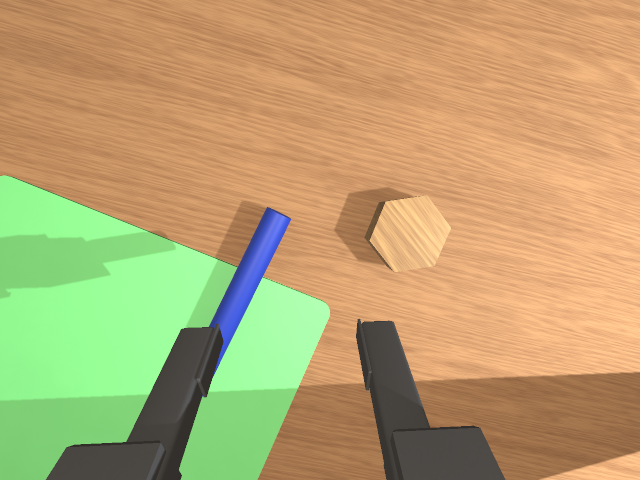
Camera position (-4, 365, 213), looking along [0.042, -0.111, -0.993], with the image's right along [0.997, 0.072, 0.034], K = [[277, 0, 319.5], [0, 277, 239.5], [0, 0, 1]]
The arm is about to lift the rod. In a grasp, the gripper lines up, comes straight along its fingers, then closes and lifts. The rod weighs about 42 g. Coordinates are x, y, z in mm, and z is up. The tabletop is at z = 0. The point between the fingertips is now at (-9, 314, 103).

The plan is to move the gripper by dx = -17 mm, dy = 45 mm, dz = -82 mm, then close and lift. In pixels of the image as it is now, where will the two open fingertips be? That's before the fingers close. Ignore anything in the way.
(237, 215) and (318, 213)

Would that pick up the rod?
No.

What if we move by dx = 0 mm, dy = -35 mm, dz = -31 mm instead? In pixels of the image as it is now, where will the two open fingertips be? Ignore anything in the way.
(237, 368) and (341, 364)

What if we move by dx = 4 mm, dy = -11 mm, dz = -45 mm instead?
(253, 315) and (349, 312)

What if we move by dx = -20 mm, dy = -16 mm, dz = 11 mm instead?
(154, 384) and (304, 378)

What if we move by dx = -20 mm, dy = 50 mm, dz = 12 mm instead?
(157, 206) and (319, 203)

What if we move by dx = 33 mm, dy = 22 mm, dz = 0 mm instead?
(303, 284) and (439, 280)

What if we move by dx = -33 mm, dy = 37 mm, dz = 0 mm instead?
(138, 237) and (281, 233)

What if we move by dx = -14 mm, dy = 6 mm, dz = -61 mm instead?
(230, 278) and (319, 276)

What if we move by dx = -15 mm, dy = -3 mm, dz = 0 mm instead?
(184, 336) and (320, 331)
